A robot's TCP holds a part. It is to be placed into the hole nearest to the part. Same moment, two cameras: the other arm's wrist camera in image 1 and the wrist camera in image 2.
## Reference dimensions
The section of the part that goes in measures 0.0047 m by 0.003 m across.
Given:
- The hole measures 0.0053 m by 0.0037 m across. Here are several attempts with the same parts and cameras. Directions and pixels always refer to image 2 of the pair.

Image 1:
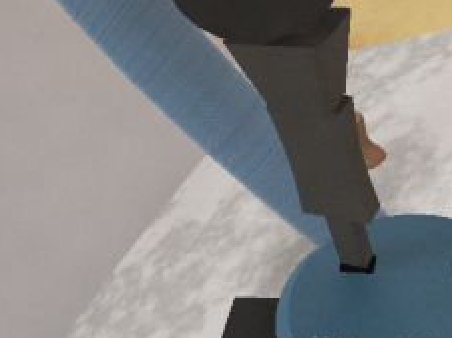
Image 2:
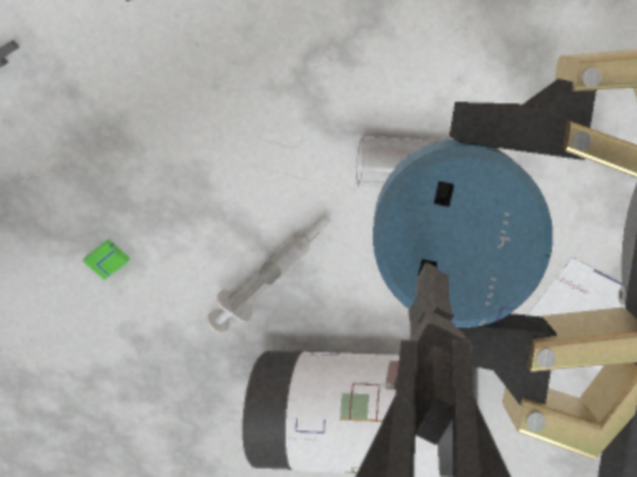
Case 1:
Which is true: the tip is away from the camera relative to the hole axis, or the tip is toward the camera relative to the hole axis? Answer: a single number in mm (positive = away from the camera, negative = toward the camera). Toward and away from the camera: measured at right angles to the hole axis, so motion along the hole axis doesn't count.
0.1
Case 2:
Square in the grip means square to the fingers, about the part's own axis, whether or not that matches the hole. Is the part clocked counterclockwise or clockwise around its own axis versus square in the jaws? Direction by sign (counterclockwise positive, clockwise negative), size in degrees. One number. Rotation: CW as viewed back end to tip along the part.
-28.1
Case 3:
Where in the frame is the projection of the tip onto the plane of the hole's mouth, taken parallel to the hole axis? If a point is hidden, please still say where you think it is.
(426, 272)
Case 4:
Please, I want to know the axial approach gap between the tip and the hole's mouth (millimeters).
1.0 mm

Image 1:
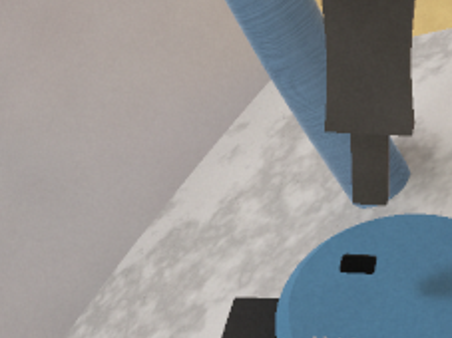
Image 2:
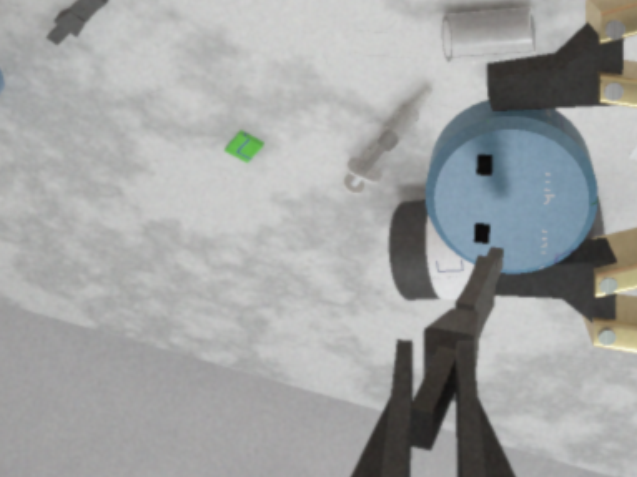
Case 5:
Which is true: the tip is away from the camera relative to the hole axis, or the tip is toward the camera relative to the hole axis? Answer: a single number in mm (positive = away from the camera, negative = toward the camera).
-3.8
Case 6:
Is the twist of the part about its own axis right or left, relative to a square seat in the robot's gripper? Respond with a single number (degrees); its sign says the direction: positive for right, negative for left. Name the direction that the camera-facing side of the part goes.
0.3
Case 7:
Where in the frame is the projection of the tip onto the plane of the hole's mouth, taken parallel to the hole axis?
(497, 219)
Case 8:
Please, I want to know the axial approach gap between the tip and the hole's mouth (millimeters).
17.1 mm

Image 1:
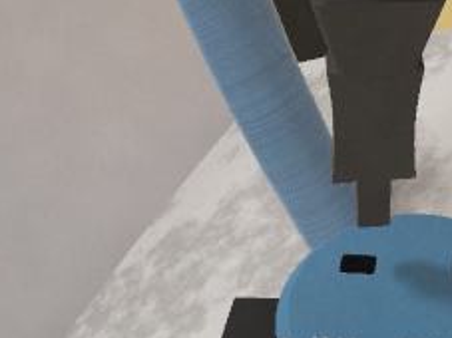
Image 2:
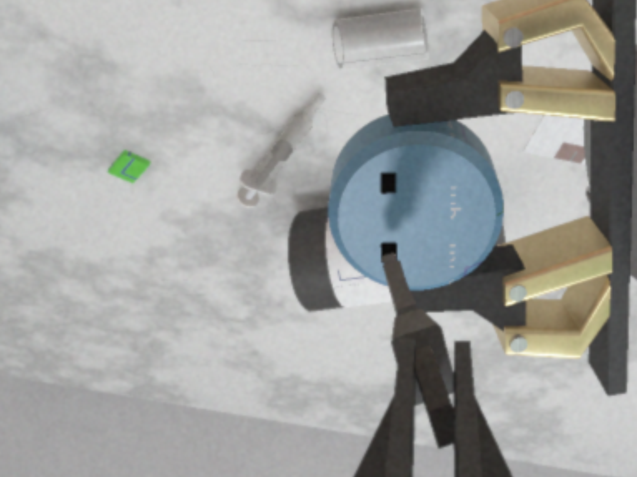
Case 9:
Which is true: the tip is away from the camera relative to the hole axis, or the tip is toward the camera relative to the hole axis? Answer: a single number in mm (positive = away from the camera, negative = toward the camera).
-3.1
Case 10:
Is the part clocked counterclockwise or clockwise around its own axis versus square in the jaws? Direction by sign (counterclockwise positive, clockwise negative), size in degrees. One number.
13.8
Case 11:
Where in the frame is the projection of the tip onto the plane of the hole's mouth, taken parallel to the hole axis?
(389, 240)
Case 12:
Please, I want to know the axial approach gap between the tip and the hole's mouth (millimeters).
10.0 mm

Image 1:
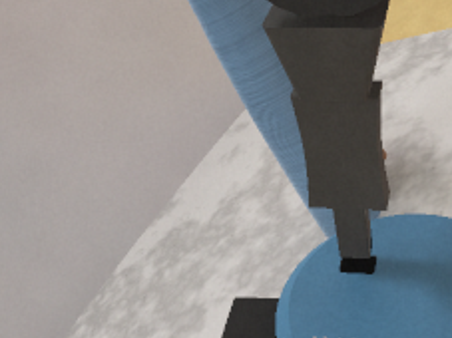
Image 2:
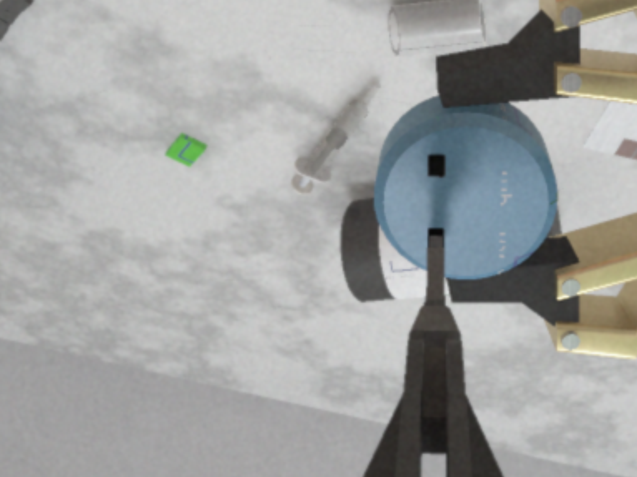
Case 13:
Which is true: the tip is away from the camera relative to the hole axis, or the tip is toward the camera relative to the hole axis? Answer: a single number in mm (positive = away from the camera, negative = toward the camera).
0.0
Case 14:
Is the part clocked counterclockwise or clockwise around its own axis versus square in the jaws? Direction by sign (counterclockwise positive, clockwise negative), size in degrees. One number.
0.0
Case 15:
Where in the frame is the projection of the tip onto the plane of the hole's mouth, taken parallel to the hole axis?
(435, 238)
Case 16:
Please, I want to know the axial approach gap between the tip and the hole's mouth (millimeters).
2.9 mm
